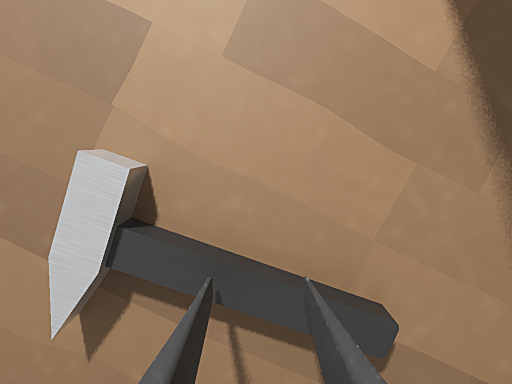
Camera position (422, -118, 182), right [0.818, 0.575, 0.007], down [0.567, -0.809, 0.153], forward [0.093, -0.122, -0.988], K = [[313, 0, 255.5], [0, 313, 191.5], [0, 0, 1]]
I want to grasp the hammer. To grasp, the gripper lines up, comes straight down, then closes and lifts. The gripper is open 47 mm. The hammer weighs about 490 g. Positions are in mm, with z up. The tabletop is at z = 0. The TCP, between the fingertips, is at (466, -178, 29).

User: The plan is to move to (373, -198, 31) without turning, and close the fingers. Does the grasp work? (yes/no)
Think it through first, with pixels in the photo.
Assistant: Open fingertips: (32, 220) and (127, 220)
Their height above the table: 31 mm
Way in: clear.
Between the pads: nothing. They close 4 mm short of it.
Answer: no

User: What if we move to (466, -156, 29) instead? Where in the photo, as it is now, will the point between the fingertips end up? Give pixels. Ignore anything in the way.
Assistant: (282, 255)
